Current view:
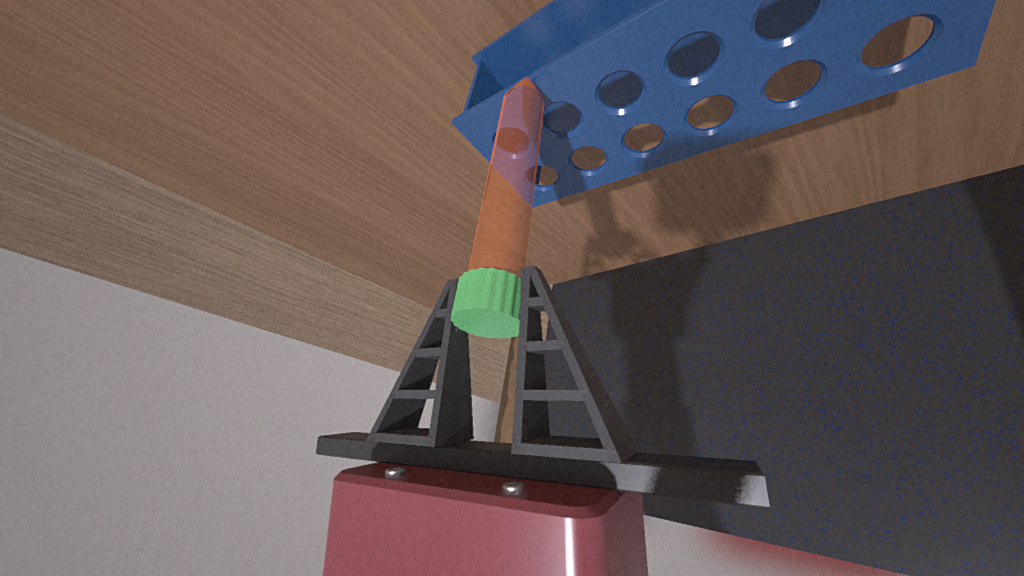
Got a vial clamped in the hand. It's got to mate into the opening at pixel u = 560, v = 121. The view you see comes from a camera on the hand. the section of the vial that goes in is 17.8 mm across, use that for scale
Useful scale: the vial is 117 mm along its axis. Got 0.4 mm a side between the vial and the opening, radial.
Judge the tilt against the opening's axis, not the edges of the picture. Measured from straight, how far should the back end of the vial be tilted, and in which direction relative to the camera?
3°, away from the camera
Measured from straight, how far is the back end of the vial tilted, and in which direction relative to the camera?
3°, toward the camera
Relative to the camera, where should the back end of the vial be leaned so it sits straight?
Away from the camera
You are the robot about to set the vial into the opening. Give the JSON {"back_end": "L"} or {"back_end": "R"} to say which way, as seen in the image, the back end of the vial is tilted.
{"back_end": "R"}
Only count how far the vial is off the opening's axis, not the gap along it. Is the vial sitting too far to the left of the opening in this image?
Yes
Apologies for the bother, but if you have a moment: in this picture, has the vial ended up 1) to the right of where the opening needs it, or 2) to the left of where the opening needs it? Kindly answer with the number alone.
2
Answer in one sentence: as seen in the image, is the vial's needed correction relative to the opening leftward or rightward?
Its needed correction is rightward.
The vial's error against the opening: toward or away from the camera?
Toward
